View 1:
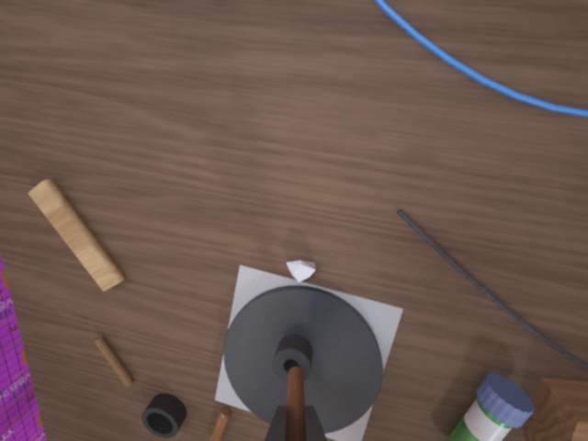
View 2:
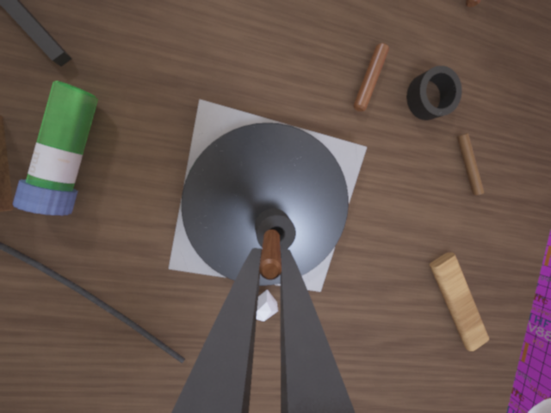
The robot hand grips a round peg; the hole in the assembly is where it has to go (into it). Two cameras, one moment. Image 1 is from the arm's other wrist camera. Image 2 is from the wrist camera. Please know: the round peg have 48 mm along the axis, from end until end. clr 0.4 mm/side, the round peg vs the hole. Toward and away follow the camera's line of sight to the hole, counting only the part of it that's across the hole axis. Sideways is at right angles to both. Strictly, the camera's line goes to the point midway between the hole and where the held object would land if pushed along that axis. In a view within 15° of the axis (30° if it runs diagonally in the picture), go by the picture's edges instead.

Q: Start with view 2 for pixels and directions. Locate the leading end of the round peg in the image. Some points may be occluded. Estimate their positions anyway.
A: (271, 236)
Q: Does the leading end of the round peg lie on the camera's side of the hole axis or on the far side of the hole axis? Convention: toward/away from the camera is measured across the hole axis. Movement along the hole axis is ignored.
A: Camera's side
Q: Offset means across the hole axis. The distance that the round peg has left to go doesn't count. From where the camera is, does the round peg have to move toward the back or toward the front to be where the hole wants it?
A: back
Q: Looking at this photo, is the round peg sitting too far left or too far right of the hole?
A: It's sitting too far left.
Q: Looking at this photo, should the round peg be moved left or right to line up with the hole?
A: It should be moved right.
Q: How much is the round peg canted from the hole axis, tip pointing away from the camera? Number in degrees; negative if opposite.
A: +7
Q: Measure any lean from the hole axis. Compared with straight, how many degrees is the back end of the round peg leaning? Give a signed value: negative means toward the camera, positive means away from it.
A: -7°
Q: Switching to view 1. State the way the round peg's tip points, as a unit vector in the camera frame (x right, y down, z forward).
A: [0.01, -0.23, 0.97]
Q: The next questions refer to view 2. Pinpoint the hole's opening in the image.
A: (276, 234)
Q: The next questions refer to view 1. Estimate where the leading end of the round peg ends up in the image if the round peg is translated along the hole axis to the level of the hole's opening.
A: (296, 367)
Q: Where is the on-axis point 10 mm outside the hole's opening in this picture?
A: (288, 378)
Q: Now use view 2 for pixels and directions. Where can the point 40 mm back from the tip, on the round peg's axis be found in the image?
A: (270, 262)
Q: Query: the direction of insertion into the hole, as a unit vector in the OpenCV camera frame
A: [-0.15, -0.24, 0.96]
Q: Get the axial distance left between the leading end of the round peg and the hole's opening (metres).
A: 0.0032 m
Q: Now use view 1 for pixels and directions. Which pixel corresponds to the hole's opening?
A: (291, 367)
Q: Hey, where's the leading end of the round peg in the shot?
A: (296, 371)
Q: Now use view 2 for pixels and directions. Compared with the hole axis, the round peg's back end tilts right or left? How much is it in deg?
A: Left, 6°
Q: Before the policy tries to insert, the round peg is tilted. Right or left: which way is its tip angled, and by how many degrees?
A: Right, 6 degrees
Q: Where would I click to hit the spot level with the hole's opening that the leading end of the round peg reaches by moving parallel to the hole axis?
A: (270, 234)
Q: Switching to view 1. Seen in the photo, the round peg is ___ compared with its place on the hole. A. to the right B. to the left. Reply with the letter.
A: A
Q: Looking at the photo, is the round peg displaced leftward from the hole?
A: No
